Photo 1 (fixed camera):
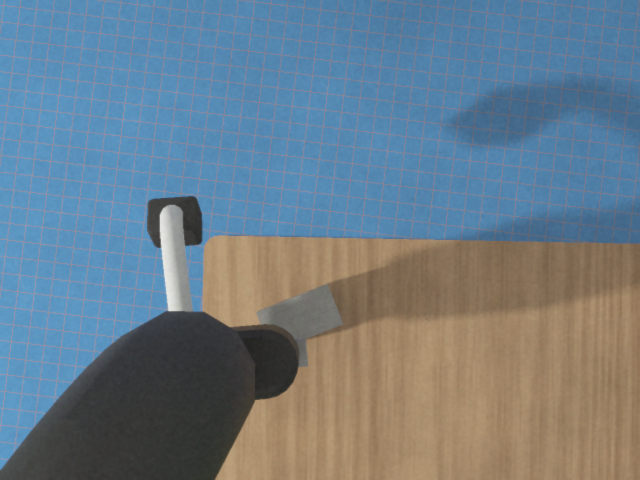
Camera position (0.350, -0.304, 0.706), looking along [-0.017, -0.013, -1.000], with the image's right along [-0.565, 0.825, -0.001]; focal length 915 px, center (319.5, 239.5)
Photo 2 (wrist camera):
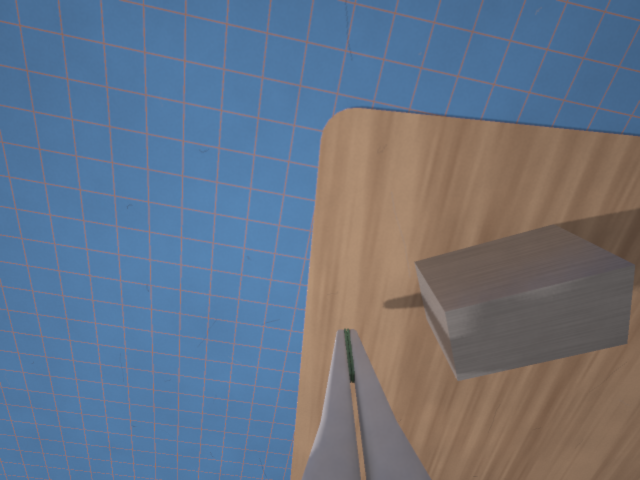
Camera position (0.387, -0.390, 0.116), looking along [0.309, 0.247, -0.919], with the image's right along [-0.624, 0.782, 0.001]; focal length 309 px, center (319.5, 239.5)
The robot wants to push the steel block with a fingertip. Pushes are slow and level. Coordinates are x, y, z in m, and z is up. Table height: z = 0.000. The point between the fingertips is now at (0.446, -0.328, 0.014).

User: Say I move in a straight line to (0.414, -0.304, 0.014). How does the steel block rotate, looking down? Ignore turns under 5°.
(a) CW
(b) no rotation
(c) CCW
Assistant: b

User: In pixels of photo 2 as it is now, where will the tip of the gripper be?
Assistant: (443, 311)

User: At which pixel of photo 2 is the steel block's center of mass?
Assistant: (508, 298)

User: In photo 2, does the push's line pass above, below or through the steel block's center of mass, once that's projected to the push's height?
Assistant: Through it
